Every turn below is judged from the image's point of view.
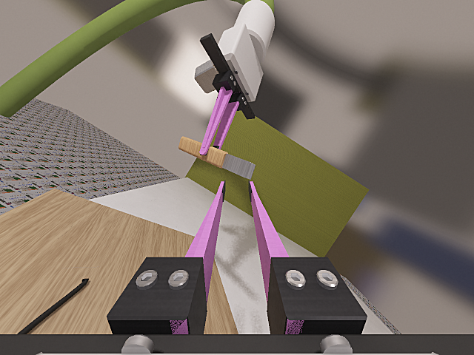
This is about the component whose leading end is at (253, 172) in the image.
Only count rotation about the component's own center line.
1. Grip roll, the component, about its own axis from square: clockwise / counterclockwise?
counterclockwise
